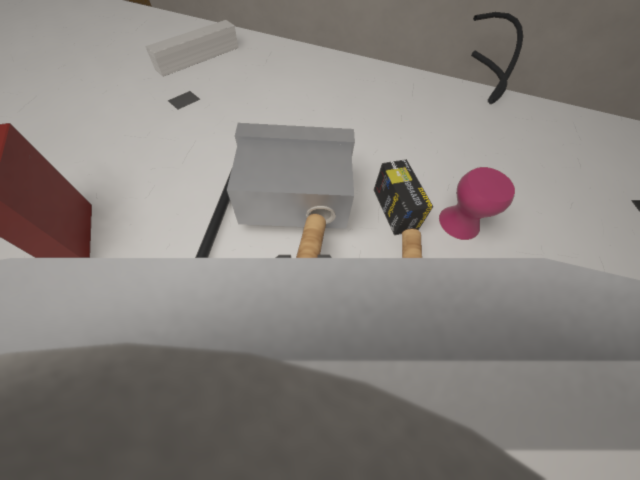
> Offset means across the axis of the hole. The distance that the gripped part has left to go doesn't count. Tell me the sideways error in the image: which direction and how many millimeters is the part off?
Left, 3.1 mm

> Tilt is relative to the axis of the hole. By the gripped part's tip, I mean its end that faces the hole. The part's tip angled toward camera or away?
away

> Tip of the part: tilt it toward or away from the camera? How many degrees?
Toward, 17°

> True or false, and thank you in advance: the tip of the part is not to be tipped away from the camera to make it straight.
True

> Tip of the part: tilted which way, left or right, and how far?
7° to the right

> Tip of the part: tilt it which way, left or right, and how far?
7° to the left
